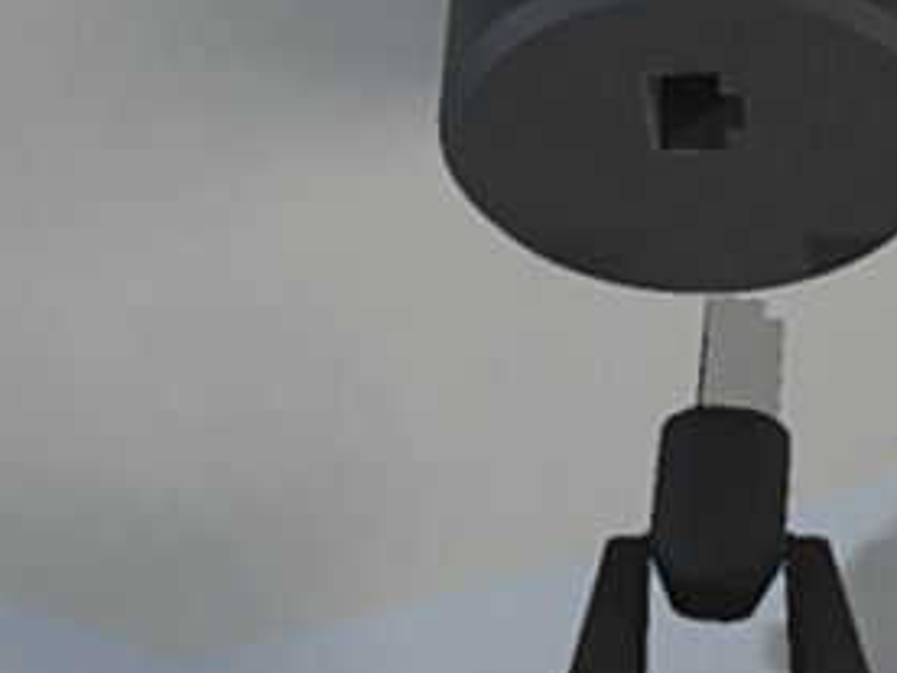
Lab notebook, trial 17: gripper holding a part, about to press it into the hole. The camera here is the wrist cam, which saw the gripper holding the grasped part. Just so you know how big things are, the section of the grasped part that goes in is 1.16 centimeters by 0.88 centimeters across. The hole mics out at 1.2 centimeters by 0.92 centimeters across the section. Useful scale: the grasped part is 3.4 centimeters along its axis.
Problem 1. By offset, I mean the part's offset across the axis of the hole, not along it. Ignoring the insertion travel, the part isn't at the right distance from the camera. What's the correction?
Bring it closer to the camera.

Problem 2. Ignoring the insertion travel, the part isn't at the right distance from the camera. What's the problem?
It's too far from the camera.

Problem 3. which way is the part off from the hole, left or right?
right

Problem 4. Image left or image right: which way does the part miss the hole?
Image right

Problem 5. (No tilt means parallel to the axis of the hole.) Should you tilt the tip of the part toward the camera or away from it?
toward

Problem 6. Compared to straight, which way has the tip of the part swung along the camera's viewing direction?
Away from the camera

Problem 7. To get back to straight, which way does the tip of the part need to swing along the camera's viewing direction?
Toward the camera

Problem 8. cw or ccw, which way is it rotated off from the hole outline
cw

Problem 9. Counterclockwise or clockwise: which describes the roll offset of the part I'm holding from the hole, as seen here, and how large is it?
Clockwise, 4°.

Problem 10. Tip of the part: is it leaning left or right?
Right.

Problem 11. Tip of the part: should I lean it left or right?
Left.
